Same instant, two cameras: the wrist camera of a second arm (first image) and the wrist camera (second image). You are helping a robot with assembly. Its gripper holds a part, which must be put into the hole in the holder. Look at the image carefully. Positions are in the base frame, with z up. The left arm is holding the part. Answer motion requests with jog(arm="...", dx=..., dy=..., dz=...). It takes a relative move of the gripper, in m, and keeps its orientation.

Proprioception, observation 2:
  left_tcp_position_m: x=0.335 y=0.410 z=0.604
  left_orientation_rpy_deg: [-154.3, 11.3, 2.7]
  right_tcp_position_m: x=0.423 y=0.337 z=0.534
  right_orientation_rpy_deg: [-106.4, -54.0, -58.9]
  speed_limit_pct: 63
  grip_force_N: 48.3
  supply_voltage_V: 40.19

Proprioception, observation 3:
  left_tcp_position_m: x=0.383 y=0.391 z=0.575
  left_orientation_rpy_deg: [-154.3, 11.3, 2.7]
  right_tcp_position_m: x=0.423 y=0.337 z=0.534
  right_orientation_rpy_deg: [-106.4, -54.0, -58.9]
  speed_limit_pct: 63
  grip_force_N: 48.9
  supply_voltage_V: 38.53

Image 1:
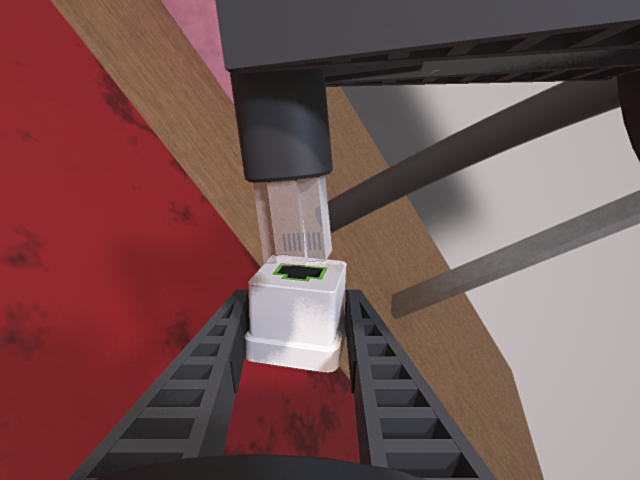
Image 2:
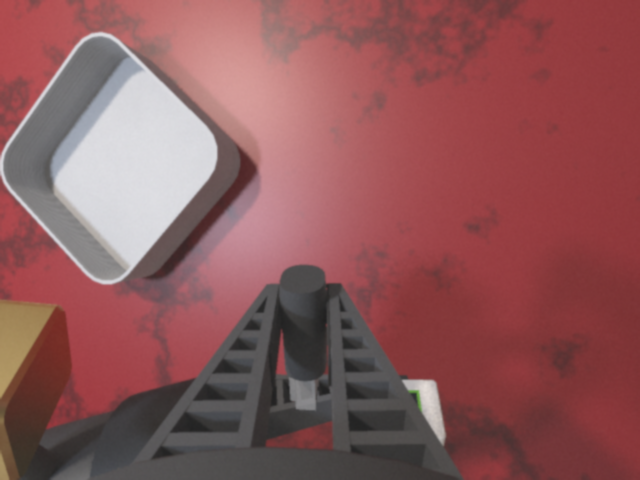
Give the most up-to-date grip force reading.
48.9 N
